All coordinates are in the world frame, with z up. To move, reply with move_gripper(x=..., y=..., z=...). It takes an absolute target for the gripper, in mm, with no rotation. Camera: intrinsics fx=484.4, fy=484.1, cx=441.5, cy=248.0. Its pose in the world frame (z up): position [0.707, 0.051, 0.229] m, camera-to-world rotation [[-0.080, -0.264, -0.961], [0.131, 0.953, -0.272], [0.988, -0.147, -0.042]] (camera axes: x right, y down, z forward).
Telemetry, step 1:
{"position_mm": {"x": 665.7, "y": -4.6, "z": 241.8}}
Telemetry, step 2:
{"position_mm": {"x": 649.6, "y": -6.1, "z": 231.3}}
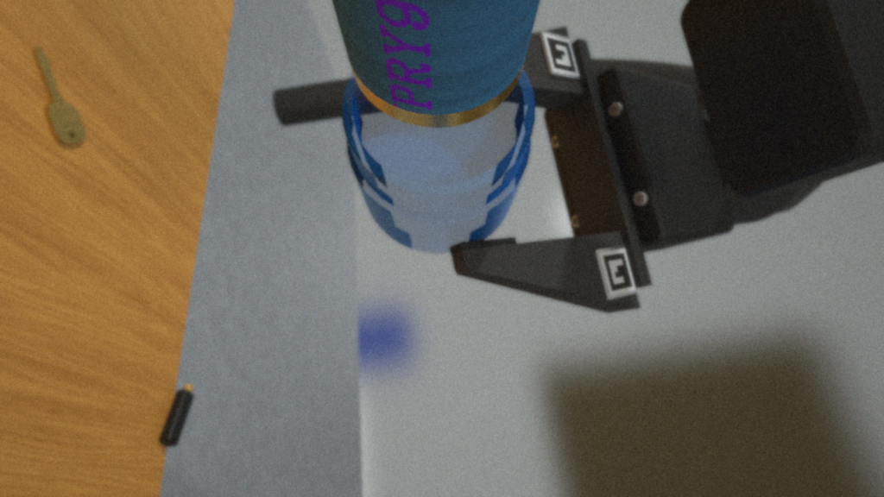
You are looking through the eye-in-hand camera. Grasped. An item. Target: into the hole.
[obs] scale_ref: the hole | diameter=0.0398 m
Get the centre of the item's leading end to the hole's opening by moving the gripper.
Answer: move_gripper(x=627.7, y=-9.9, z=230.1)
